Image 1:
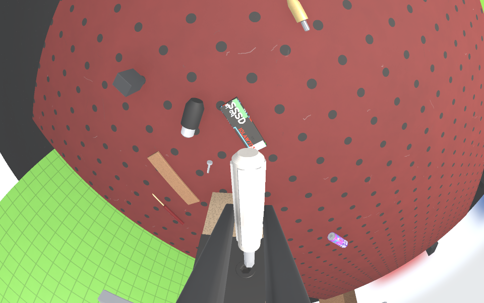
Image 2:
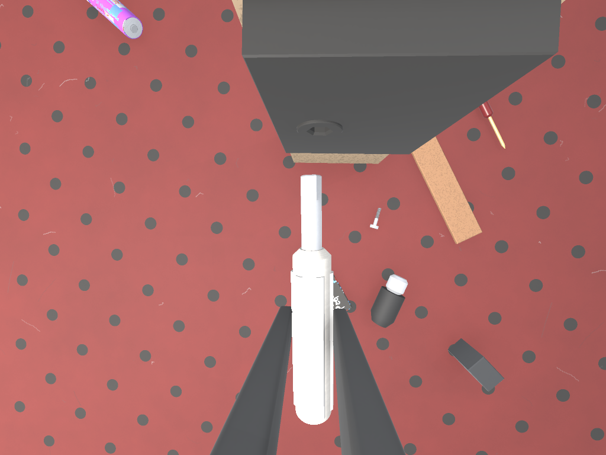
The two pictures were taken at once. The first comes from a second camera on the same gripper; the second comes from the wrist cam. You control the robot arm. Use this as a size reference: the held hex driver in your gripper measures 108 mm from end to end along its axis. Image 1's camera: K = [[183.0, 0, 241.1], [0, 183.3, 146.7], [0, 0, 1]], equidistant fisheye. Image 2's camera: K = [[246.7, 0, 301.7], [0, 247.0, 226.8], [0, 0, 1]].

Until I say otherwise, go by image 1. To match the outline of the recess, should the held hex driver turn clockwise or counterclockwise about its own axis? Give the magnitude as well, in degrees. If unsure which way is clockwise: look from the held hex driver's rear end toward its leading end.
Can't tell exactly from this view: somewhere between 10 deg clockwise and 21 deg counterclockwise. A closer look or another angle would help.
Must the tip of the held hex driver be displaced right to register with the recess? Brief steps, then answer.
Leading end at (249, 264), recess at (245, 268)
Gap along the axis ≈ 18.4 mm
Pushed straight in, it lands at (248, 271)
Its miss has a component of 3.3 px right
Scale that way ≈ 1.06 px/mm
Offset = 3.3 / 1.06 = 3.1 mm
Final answer: no
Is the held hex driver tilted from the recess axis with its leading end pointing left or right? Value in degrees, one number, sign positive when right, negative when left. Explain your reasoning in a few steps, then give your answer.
Leading end at (249, 264)
50 mm back along its center line: (249, 229)
If it were straight, that would be at (251, 235)
The difference has a component of 2.7 px left
At about 1.5 px/mm, that's 2.7 / 1.5 = 1.8 mm
Its rear end leans asin(1.8 / 50) = 2° that way, so its leading end points right
Final answer: 2
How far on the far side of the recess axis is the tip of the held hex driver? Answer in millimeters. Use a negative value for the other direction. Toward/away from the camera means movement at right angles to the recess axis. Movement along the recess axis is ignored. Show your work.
Image 1: leading end at (249, 264), recess at (245, 268)
Image 2: leading end at (311, 175), recess at (319, 131)
Let g be the gap along the axis, d the offset away from image 1's camera, and s the offset to the right in image 1
s ≈ 3.1 mm
In image 1 it looks 4.5 mm out along the axis: 0.37 g + 0.93 d - 0.02 s = 4.5
In image 2 it looks 16.6 mm out along the axis: 0.94 g + 0.33 d - 0.01 s = 16.6
Solving: g = 18.6 mm, d = -2.5 mm
Final answer: -2.5
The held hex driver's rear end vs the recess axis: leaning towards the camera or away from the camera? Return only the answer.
away
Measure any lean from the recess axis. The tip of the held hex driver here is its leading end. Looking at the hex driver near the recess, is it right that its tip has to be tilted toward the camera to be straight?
No
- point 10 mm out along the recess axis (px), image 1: (245, 265)
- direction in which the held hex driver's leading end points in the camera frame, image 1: [0.03, 0.91, 0.42]
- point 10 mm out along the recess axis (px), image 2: (319, 155)
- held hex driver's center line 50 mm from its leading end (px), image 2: (312, 293)
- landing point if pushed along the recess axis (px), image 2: (312, 129)
